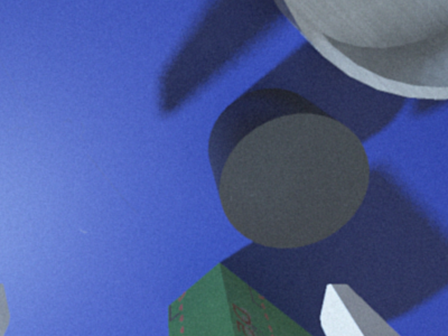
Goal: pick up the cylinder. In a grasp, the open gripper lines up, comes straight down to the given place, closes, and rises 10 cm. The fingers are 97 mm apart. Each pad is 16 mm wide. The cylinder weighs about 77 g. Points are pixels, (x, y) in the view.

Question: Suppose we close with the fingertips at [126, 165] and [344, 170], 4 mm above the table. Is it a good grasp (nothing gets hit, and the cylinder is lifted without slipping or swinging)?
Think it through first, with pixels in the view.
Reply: Way in: clear.
The fingers overlap it by 37 mm from their tips.
Width at the pads: 51 mm
Once gripped, the pads press on it head-on.
Weight: about 77 g
Center of mass: [278, 163], 9 mm horizontally from the middle of where it's gripped
The pads can hold that.
Answer: Yes
